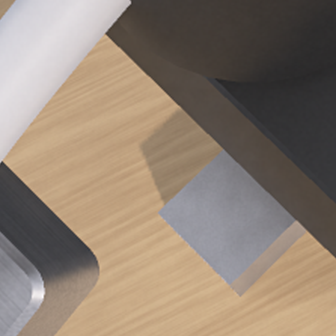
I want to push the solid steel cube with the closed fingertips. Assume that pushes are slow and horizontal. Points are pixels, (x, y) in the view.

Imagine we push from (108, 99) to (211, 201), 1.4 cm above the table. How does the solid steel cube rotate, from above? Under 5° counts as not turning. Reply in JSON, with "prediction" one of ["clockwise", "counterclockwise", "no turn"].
{"prediction": "no turn"}
